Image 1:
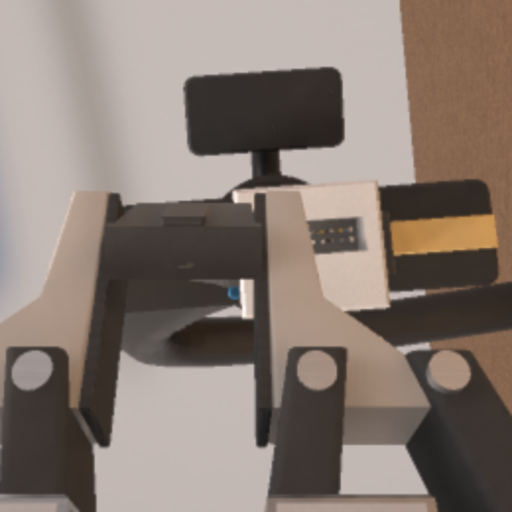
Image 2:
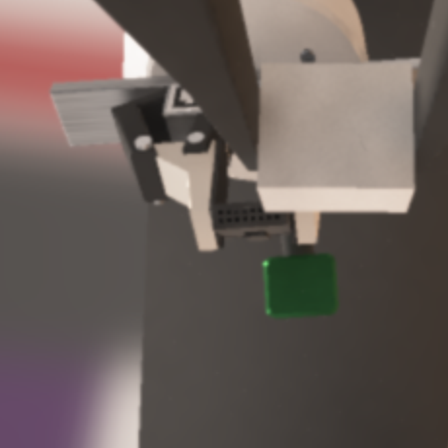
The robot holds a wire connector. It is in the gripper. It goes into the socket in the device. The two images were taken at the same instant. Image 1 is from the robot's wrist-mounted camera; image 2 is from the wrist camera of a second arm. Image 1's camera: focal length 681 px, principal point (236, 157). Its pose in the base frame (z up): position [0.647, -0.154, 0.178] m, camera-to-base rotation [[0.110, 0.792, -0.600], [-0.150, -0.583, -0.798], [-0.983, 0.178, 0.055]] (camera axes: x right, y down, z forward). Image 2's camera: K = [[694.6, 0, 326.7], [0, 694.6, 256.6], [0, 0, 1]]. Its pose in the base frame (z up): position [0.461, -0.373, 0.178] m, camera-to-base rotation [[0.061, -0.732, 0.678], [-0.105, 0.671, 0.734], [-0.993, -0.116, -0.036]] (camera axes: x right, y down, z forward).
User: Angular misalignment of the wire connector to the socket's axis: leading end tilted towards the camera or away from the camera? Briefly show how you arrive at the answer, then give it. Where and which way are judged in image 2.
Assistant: Leading end at (248, 214)
20 mm back along its center line: (257, 222)
If it were straight, that would be at (257, 235)
The difference has a component of 12.6 px away from the camera
At about 3.45 px/mm, that's 12.6 / 3.45 = 3.7 mm
Its rear end leans asin(3.7 / 20) = 11° that way, so its leading end points towards the camera
=> Towards
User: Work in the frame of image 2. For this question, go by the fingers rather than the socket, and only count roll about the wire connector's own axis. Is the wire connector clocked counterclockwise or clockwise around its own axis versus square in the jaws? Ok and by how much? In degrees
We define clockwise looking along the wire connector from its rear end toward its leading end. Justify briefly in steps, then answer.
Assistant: Across its leading end, its midline runs from (211, 217) to (286, 212)
Square in the fingers, that would run from (211, 217) to (286, 212)
So it's rolled about 0°
=> 0 deg
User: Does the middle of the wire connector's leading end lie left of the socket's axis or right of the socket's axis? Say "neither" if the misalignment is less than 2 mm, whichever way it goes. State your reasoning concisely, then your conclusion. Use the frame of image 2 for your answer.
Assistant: Leading end at (248, 214), socket at (343, 164)
Gap along the axis ≈ 24.9 mm
Pushed straight in, it lands at (235, 181)
Its miss has a component of 109.8 px left
Scale that way ≈ 4.64 px/mm
Offset = 109.8 / 4.64 = 23.7 mm
=> Left
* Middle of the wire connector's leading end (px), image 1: (194, 221)
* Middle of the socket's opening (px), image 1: (318, 236)
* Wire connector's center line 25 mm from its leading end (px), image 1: (183, 250)
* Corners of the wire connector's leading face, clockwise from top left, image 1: (138, 202), (251, 202), (251, 240), (138, 240)
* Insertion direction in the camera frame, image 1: [0.01, 0.12, 0.99]
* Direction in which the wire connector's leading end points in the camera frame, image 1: [0.00, -0.06, 1.00]
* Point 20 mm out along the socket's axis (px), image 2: (342, 193)
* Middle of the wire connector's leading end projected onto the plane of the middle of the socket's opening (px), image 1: (203, 225)
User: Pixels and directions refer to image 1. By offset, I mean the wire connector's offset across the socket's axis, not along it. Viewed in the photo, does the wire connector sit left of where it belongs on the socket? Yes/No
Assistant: Yes
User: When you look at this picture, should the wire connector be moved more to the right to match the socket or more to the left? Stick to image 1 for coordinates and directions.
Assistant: right
